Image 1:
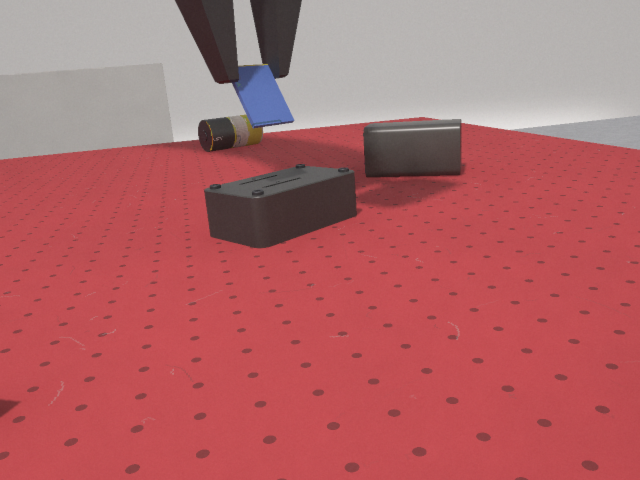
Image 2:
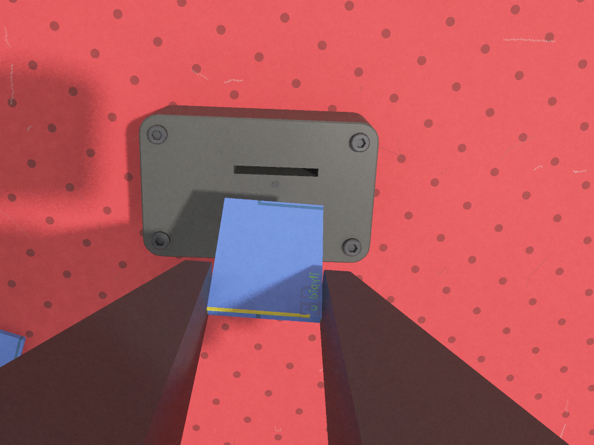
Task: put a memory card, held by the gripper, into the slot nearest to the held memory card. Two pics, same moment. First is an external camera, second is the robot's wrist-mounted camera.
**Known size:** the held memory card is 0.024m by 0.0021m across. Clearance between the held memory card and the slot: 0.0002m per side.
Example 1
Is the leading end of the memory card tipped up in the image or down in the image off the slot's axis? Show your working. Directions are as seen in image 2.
Leading end at (274, 203)
30 mm back along its center line: (264, 308)
If it were straight, that would be at (270, 245)
The difference has a component of 71.2 px down in the image
At about 4.53 px/mm, that's 71.2 / 4.53 = 15.7 mm
Its tail end leans asin(15.7 / 30) = 32° that way, so its leading end points up in the image
Answer: Up

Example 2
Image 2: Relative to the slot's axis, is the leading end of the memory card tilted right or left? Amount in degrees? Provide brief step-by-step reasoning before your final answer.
Leading end at (274, 203)
30 mm back along its center line: (264, 308)
If it were straight, that would be at (270, 245)
The difference has a component of 7.6 px left
At about 4.91 px/mm, that's 7.6 / 4.91 = 1.5 mm
Its tail end leans asin(1.5 / 30) = 3° that way, so its leading end points right
Answer: 3° right

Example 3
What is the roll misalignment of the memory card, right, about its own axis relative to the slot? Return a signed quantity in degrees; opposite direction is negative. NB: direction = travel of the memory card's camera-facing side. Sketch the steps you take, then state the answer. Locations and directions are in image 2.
Across its leading end, its midline runs from (224, 200) to (322, 207)
Matched to the slot, that would run from (225, 201) to (323, 206)
So it's rolled about 2° right
Answer: 2

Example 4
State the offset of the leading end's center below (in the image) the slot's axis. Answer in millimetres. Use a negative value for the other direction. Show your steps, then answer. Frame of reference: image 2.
Leading end at (274, 203), slot at (276, 171)
Gap along the axis ≈ 27.5 mm
Pushed straight in, it lands at (275, 177)
Its miss has a component of 6.7 px down in the image
Scale that way ≈ 3.38 px/mm
Offset = 6.7 / 3.38 = 2.0 mm
Answer: 2.0
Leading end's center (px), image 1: (274, 124)
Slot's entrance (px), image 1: (282, 182)
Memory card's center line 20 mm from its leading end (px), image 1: (257, 87)
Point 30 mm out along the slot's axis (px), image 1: (276, 119)
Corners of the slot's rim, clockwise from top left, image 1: (262, 187), (299, 177), (302, 177), (265, 187)
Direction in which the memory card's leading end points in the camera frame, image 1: [0.42, 0.90, -0.13]
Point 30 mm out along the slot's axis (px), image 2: (273, 198)
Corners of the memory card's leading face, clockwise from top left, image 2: (224, 197), (323, 204), (322, 210), (225, 202)
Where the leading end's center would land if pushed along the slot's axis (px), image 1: (280, 182)

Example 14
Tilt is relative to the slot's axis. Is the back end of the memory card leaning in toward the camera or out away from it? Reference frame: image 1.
away

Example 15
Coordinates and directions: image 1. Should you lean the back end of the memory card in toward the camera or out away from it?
toward
